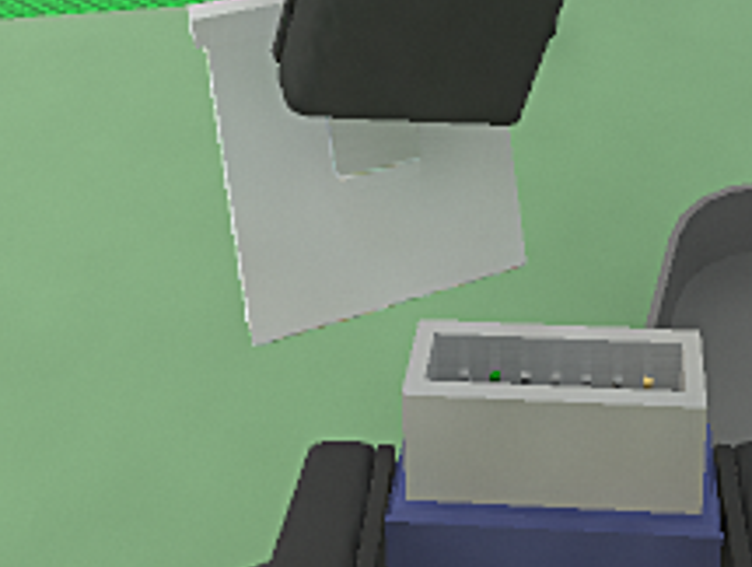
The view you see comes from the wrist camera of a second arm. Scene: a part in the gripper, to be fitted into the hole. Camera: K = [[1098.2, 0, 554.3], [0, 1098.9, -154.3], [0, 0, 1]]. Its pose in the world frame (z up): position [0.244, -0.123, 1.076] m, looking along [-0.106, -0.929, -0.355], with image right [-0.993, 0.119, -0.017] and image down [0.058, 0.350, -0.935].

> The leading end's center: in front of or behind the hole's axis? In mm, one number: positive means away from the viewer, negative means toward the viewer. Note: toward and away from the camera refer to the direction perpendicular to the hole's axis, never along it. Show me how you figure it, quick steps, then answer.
Leading end at [389, 292], hole at [556, 361]
Gap along the axis ≈ 9.6 mm
Pushed straight in, it lands at [394, 395]
Its miss has a component of 24.2 px toward the viewer
Scale that way ≈ 9.5 px/mm
Offset = 24.2 / 9.5 = 2.5 mm
Final answer: -2.5

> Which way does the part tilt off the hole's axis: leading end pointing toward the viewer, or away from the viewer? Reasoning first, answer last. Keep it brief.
Leading end at [389, 292]
10 mm back along its center line: [370, 164]
If it were straight, that would be at [383, 177]
The difference has a component of 16.9 px away from the viewer
At about 7.88 px/mm, that's 16.9 / 7.88 = 2.1 mm
Its tail end leans asin(2.1 / 10) = 12° that way, so its leading end points toward the viewer
Final answer: toward

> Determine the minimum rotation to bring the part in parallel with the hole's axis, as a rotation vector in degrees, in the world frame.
[-13, -6, -1]

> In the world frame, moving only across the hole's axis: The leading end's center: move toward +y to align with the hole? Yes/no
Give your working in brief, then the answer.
Move to the right ≈ 12.9 mm, along [-1.00, 0.04, -0.03]
Move away from the viewer ≈ 2.6 mm, along [-0.03, -1.00, -0.06]
y: 12.9 × 0.04 + 2.6 × -1.0 = -2.1 mm
Final answer: no

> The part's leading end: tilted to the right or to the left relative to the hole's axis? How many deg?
right, 6°

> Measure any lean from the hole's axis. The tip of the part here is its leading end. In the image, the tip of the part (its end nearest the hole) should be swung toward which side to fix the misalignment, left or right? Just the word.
left

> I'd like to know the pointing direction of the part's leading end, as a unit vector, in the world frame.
[-0.07, 0.28, -0.96]

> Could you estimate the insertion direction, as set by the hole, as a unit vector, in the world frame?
[0.03, 0.06, -1.00]

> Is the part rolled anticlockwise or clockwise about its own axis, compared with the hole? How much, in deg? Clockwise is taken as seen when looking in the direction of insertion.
anticlockwise, 25°

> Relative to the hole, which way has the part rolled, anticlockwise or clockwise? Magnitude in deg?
anticlockwise, 25°

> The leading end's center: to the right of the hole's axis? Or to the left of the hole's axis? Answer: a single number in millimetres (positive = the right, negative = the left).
-12.9

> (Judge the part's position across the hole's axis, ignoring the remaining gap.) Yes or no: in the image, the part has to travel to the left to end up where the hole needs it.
No

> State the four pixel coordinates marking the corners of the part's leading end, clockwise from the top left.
[246, 318], [506, 242], [527, 267], [253, 349]

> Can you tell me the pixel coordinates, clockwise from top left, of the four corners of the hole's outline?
[434, 333], [682, 343], [686, 391], [424, 380]

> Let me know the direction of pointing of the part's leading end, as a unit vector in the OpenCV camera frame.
[0.12, 0.99, 0.09]

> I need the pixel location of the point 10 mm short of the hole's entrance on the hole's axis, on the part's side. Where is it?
[556, 257]

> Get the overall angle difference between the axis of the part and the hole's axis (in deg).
14°
